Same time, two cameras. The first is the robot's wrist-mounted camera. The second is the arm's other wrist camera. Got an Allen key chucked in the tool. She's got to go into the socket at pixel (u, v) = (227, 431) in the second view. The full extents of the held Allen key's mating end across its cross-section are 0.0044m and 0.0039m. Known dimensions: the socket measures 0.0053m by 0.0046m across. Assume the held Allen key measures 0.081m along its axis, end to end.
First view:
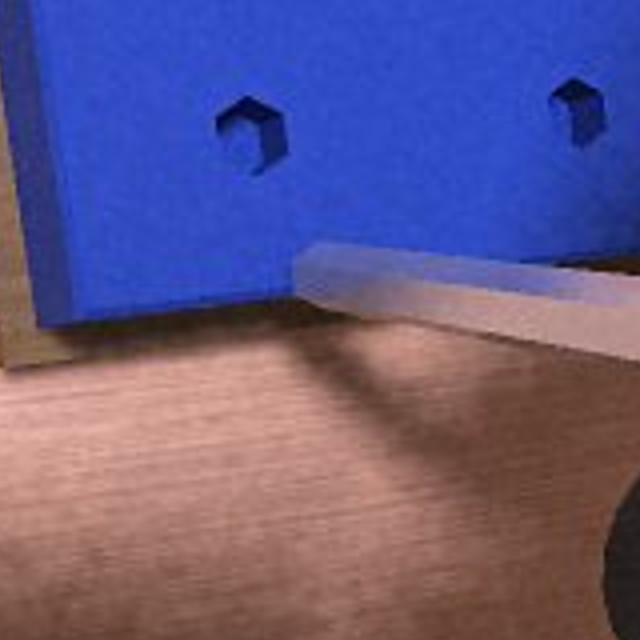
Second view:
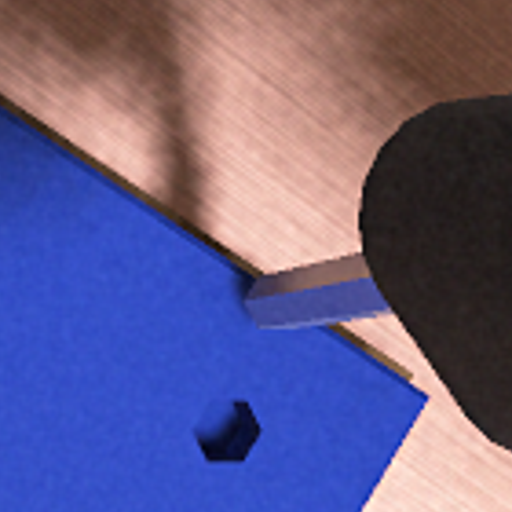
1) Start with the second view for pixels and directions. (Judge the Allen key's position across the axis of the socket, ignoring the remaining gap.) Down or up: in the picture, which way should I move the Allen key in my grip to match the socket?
down

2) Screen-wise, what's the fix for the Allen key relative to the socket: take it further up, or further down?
Take it further down on the screen.

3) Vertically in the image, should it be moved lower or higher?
Lower

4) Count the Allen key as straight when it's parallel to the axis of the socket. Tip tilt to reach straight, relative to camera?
1.9° away from the camera.

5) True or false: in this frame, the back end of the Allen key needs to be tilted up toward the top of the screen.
False
